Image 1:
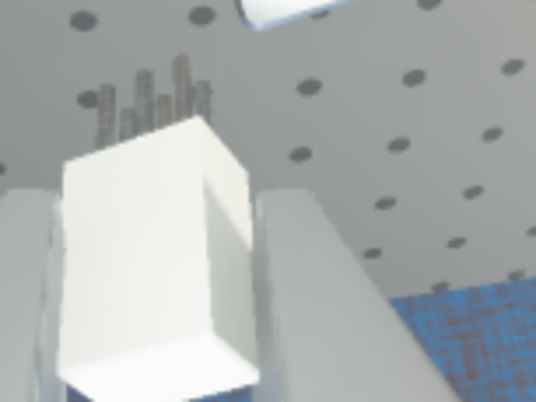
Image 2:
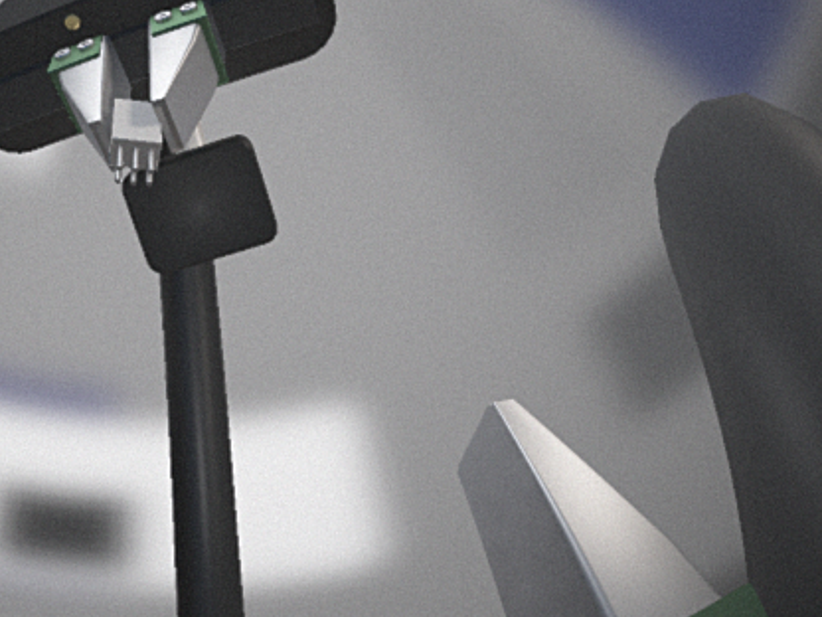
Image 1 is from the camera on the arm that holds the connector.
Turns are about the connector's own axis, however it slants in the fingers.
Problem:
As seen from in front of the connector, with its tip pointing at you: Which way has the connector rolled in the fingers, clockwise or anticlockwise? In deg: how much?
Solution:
29° clockwise
